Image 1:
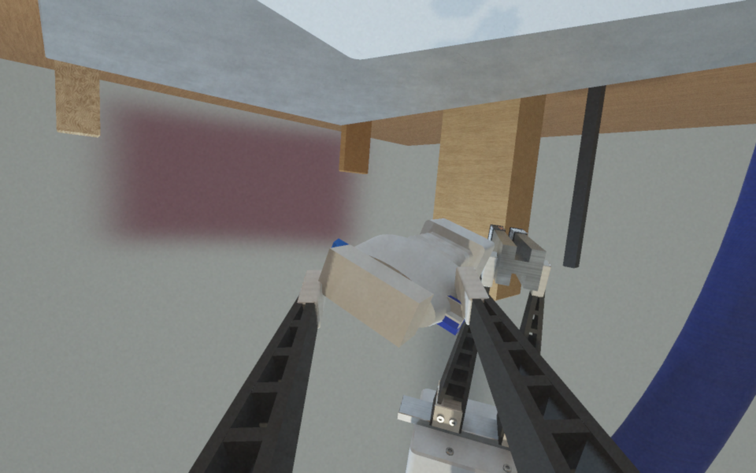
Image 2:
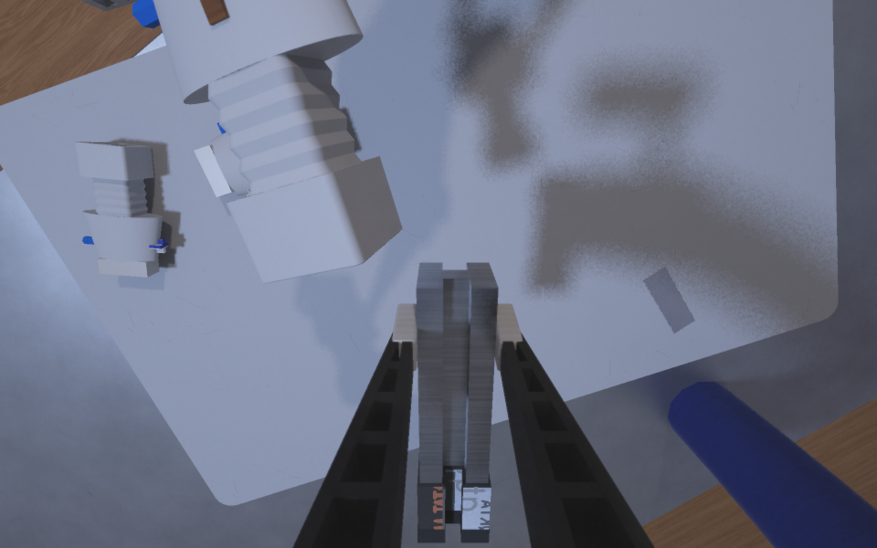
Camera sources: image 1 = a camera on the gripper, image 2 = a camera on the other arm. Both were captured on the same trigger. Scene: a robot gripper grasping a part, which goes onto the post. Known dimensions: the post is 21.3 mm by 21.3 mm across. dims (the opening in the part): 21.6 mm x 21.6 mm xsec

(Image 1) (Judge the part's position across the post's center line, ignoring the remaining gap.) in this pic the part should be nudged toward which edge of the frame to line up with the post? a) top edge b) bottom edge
b
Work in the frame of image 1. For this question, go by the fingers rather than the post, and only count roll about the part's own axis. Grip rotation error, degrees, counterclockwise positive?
-25°
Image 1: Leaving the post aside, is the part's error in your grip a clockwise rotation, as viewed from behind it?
Yes
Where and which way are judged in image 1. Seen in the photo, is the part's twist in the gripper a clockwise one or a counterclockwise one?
It's a clockwise twist.
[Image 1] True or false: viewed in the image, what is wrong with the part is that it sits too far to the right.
False
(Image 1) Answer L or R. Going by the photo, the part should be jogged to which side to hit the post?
R
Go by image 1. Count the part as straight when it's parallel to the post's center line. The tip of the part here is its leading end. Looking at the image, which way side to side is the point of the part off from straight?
Right
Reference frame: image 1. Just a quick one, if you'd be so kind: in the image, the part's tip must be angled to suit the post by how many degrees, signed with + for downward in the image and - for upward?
-3°
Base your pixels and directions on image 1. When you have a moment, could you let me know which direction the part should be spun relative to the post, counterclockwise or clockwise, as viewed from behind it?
Counterclockwise
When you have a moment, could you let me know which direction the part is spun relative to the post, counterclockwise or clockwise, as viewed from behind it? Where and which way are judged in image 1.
Clockwise
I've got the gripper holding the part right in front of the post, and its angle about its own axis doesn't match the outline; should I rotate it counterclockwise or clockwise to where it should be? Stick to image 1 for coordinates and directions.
Rotate it 15° counterclockwise.
